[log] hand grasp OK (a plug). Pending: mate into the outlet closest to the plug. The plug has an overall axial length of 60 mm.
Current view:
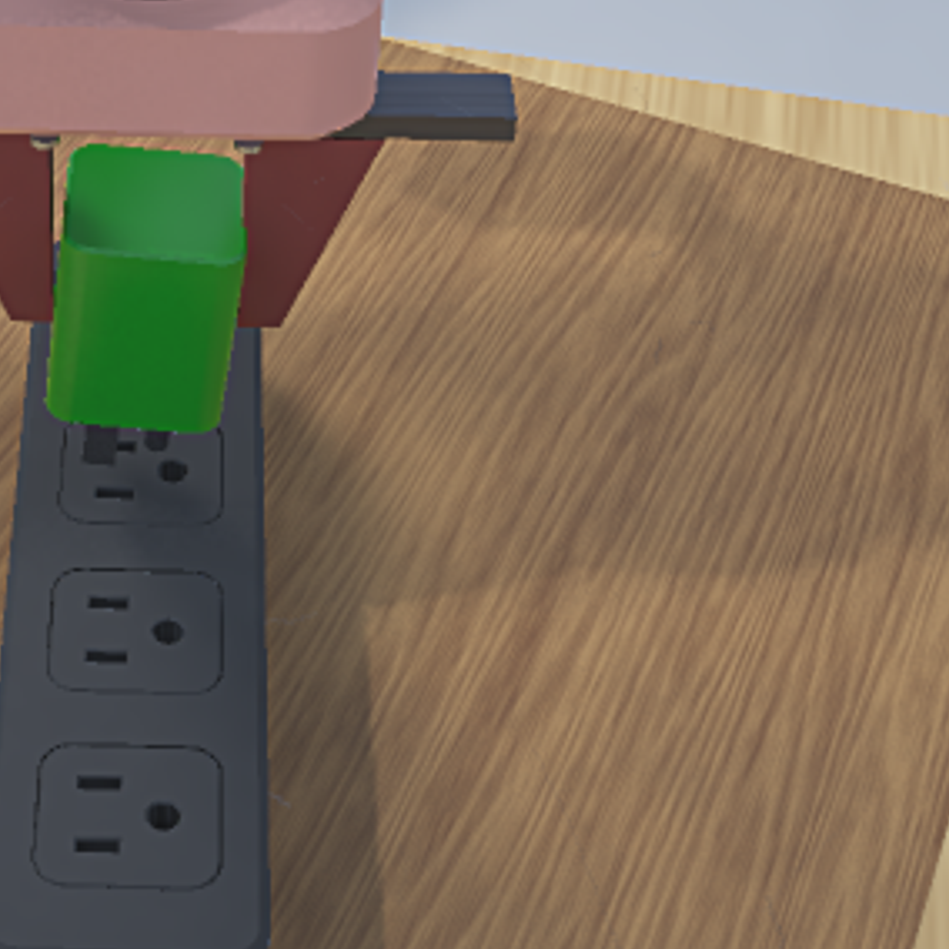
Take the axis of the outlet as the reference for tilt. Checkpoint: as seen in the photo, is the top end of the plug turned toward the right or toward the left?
right
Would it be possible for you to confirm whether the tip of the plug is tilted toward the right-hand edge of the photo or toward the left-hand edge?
It is tilted toward the left-hand edge.
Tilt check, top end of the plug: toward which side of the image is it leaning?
Right
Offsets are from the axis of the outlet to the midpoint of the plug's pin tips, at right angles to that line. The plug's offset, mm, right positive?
-3.3 mm
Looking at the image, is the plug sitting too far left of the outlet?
Yes
